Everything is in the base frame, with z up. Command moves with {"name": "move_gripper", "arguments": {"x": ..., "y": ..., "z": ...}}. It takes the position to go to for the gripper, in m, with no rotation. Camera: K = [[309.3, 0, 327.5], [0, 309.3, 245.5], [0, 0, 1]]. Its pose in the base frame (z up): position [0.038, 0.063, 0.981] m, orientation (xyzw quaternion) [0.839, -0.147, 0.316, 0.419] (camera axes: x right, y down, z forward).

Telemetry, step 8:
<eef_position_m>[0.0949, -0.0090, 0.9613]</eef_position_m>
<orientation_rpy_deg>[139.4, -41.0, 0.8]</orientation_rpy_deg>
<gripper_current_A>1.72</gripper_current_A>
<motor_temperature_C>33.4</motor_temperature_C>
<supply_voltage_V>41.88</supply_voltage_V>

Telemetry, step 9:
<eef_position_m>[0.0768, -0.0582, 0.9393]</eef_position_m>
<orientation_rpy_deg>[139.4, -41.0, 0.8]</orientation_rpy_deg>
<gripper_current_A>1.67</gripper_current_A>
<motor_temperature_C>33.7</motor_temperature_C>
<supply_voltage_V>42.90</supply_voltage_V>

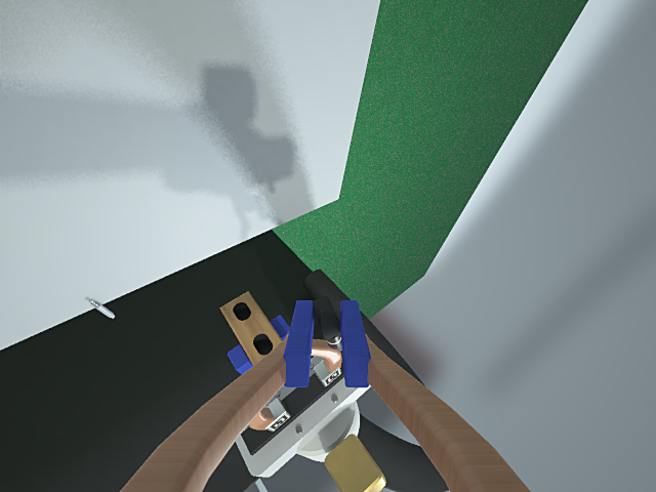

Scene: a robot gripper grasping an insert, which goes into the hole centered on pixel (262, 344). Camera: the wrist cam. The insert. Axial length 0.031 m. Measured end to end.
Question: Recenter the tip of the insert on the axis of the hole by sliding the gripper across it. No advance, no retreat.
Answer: {"name": "move_gripper", "arguments": {"x": 0.0510, "y": -0.0602, "z": 0.9197}}
